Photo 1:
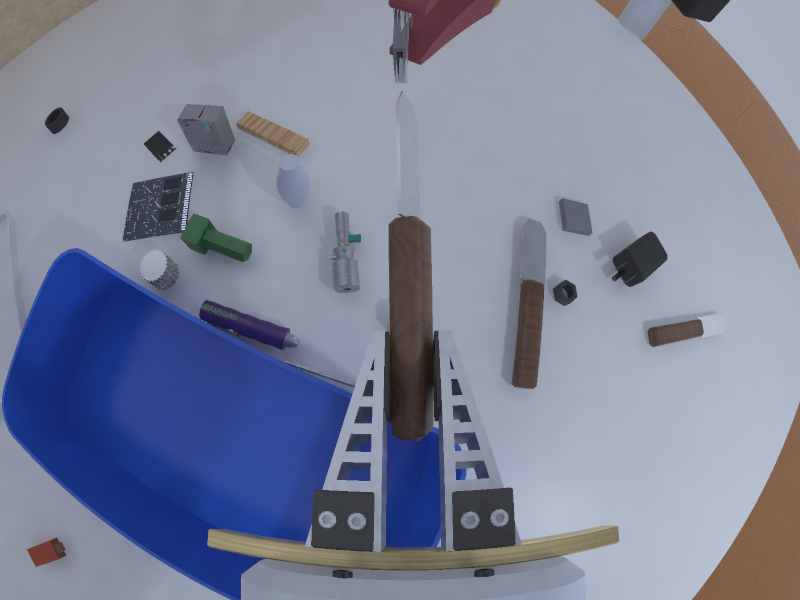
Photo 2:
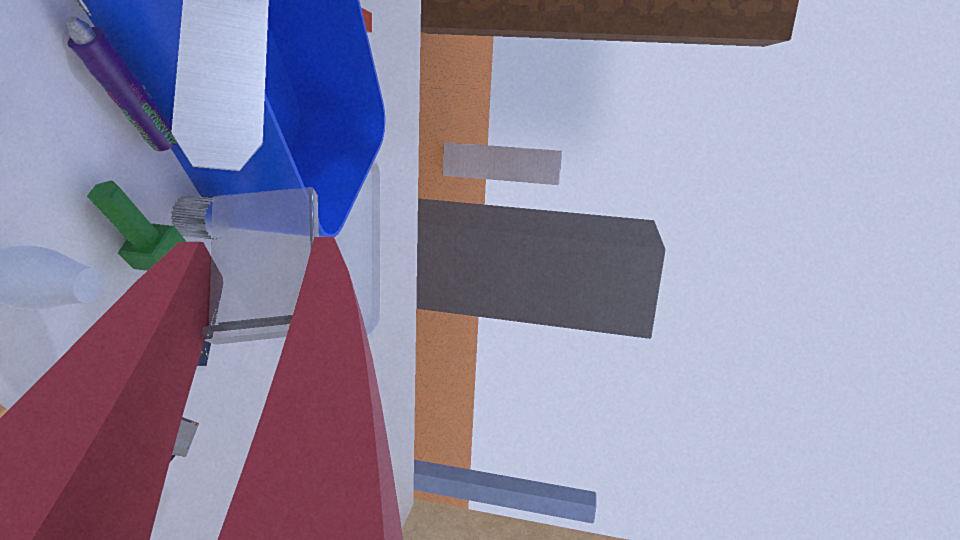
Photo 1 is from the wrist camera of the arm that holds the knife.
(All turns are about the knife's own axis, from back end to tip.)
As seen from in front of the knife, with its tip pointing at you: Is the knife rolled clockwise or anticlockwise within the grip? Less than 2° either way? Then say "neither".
Clockwise
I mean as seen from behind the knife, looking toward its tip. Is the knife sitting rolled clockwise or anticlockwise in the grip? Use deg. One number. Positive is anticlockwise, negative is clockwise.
20
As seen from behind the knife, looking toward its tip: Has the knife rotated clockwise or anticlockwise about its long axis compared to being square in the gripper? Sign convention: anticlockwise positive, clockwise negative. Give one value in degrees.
20
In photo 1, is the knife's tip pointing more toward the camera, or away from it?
Away
